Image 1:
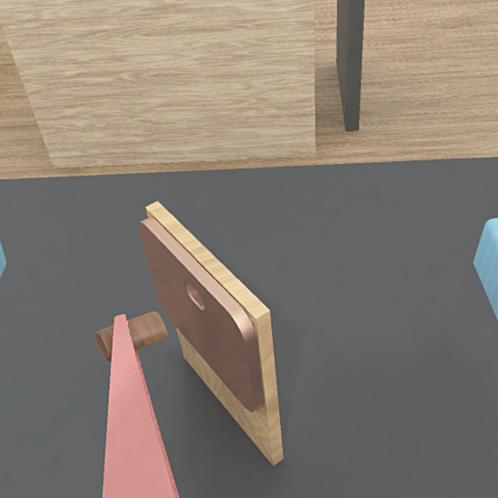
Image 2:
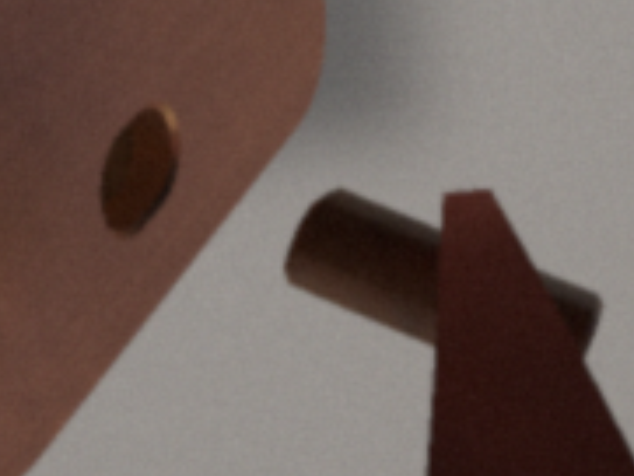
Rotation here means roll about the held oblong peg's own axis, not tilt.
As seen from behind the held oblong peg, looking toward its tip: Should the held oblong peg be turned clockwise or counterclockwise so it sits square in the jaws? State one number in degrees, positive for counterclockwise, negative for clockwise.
24
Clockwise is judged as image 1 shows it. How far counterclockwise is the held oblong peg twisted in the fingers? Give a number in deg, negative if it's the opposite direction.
-24
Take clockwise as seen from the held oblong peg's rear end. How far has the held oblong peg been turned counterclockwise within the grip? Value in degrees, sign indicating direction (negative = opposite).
-24
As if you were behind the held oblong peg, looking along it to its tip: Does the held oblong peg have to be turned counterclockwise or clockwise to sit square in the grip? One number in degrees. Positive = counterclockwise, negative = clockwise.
24
